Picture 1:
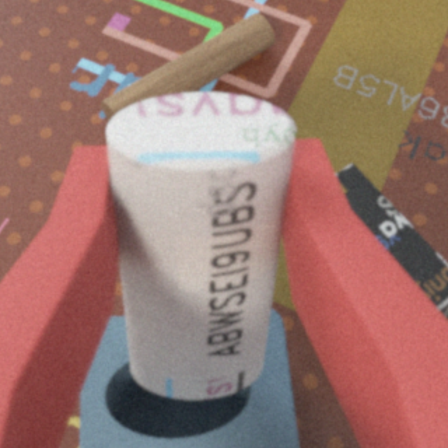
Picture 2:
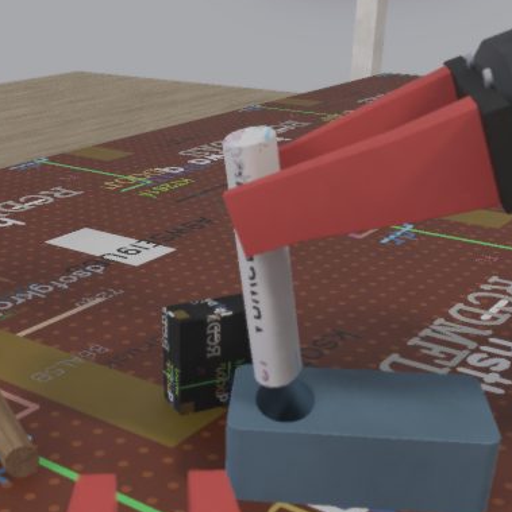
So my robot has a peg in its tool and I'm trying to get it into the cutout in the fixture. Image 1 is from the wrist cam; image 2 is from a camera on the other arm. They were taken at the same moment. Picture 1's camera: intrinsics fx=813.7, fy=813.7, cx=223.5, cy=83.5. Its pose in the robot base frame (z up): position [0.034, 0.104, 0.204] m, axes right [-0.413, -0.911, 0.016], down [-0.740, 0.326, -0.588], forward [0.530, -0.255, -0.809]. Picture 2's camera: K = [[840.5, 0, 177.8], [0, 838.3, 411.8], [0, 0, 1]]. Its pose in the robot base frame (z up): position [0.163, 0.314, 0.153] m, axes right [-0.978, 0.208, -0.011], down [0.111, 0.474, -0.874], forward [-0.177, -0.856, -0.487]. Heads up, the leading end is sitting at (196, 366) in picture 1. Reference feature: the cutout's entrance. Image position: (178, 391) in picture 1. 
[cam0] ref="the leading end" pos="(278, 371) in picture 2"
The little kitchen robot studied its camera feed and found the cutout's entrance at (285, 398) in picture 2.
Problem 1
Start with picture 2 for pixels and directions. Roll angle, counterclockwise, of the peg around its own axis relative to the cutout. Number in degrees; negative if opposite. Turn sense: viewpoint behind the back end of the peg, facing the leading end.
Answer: -2
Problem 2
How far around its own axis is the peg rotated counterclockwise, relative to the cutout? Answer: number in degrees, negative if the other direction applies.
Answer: -2
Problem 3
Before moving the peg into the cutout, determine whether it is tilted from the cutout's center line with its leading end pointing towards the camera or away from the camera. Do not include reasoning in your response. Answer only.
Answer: towards
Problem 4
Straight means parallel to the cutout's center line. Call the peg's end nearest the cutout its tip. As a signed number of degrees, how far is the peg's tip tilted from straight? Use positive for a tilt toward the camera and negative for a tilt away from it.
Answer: +2°
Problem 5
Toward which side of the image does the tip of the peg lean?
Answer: Right
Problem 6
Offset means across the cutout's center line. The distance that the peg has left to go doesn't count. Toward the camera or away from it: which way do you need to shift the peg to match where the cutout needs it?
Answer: Toward
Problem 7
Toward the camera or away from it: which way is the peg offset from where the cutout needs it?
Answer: Away
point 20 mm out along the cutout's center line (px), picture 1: (175, 361)
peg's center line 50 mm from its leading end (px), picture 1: (199, 222)
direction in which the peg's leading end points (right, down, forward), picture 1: [-0.03, 0.71, 0.70]
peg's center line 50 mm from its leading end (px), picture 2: (259, 216)
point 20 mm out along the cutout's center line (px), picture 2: (288, 341)
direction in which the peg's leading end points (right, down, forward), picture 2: [0.17, 0.89, 0.43]
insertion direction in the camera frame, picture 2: [0.01, 0.87, 0.49]
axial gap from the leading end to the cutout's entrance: 7.6 mm
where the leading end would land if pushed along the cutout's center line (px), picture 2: (277, 392)
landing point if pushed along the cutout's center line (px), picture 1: (197, 377)
